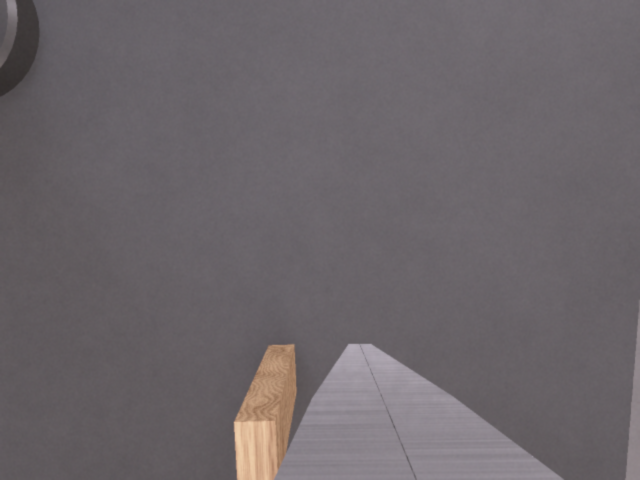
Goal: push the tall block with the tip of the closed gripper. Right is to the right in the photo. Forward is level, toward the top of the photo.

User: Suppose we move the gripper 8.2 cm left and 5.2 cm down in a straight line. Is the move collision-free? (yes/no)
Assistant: yes
